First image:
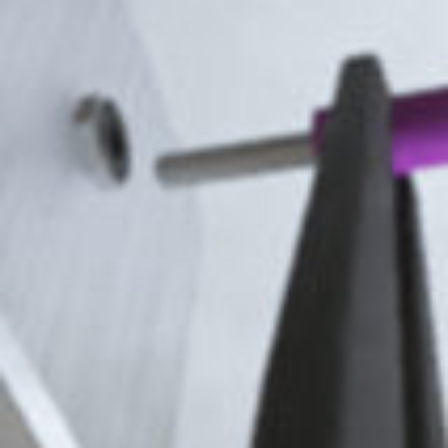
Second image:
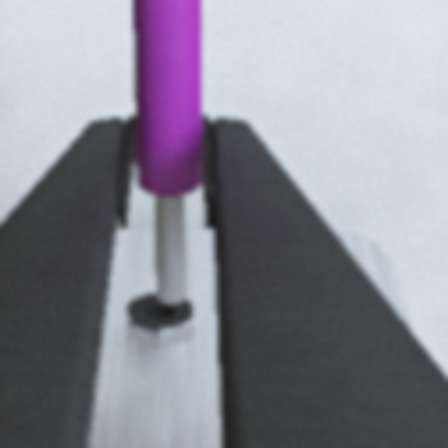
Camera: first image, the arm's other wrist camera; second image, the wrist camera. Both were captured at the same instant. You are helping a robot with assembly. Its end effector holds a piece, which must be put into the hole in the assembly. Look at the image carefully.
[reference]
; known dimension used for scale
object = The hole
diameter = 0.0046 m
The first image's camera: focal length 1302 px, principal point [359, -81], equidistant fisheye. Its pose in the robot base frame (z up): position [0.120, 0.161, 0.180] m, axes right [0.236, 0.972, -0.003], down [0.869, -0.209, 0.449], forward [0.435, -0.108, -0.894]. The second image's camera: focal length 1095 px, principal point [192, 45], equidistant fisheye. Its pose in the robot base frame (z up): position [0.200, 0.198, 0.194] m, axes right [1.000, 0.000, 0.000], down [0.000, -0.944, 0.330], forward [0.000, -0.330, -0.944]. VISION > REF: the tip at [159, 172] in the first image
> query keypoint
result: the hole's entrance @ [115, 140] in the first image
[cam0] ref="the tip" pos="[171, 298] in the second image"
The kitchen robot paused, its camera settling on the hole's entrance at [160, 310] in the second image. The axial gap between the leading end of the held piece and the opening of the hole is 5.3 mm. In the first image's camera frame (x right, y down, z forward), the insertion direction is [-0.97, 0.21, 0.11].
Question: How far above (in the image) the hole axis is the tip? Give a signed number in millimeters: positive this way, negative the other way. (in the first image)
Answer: -4.3
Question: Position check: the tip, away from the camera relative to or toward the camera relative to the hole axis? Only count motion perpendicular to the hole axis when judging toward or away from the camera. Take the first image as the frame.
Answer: Toward
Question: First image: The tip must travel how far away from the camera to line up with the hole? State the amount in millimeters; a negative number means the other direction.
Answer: 3.3
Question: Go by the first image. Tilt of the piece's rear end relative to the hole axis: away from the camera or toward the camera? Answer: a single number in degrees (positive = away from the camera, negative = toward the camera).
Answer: -2
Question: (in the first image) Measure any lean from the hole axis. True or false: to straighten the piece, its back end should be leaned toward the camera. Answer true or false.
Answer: false
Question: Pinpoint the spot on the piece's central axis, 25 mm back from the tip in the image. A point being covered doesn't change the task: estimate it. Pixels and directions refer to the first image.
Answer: [388, 135]
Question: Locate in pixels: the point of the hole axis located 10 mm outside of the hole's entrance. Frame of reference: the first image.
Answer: [201, 124]
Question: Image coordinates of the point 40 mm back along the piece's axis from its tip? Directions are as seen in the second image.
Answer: [167, 16]
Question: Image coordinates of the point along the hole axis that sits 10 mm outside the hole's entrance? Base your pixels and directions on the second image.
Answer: [159, 249]
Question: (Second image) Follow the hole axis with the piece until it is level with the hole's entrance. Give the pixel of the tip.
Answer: [171, 330]
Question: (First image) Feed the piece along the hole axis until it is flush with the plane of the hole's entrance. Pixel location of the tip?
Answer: [113, 180]
